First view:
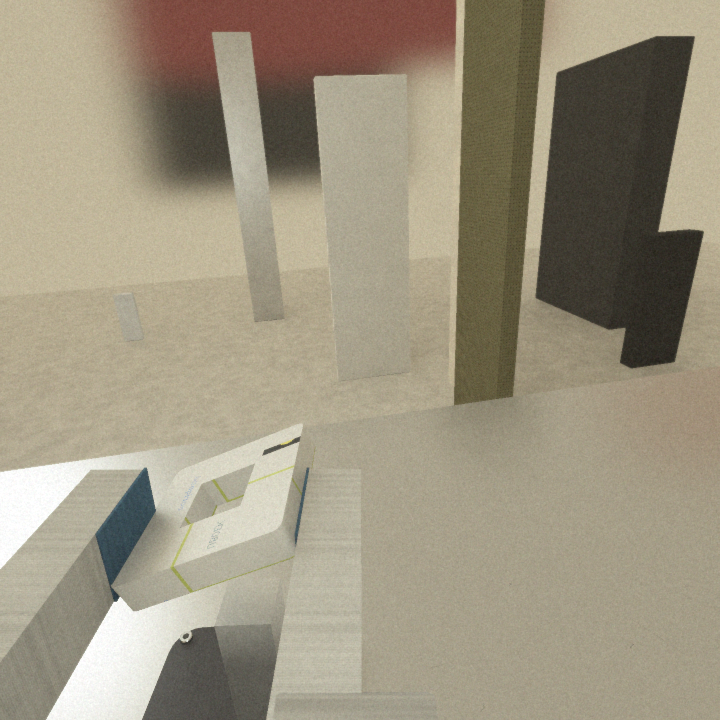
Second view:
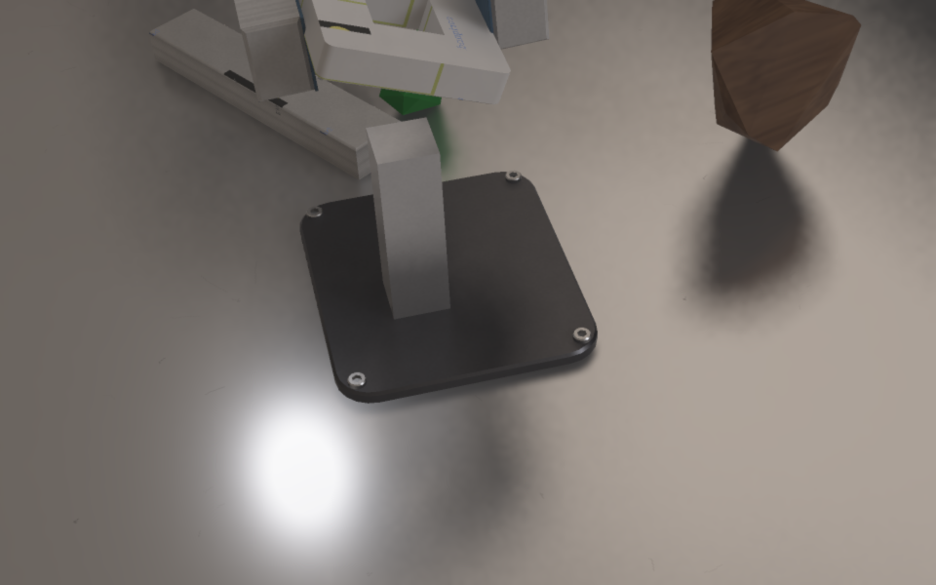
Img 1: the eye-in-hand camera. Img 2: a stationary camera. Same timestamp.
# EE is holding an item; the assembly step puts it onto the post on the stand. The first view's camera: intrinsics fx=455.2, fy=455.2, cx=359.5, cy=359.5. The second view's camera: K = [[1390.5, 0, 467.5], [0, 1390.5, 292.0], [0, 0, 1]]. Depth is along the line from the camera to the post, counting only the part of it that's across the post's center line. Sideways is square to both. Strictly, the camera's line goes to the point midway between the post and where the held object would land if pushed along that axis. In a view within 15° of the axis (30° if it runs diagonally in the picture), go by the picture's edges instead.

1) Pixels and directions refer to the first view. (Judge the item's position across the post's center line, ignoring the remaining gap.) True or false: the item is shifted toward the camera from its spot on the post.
False

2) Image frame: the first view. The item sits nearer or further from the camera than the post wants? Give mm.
Further, 0.8 mm.

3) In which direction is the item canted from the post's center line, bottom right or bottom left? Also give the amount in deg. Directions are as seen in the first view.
Right, 19°

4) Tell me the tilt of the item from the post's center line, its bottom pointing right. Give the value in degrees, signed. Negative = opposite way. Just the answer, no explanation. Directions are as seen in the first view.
19
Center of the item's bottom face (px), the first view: x=235, y=517
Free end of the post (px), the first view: x=248, y=600
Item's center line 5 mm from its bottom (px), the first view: x=226, y=504
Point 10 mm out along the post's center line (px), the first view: x=243, y=575
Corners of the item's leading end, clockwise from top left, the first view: x=193, y=491, x=316, y=444, x=299, y=557, x=129, y=614
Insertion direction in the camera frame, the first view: [0.05, 0.92, 0.38]
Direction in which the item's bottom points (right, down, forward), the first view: [0.40, 0.84, 0.36]
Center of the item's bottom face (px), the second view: x=391, y=42
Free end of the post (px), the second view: x=402, y=140
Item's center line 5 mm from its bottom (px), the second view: x=397, y=24
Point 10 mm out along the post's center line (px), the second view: x=399, y=108
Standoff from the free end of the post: 29.9 mm
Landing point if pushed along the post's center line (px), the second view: x=401, y=143
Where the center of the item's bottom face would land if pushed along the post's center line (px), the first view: x=251, y=597

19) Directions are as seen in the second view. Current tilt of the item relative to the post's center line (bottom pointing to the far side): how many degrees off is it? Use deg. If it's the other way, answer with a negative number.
-4

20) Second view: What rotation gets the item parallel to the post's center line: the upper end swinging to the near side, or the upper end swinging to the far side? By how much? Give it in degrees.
Near side, 4°

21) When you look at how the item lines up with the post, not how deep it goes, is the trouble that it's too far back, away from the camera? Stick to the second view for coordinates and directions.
No
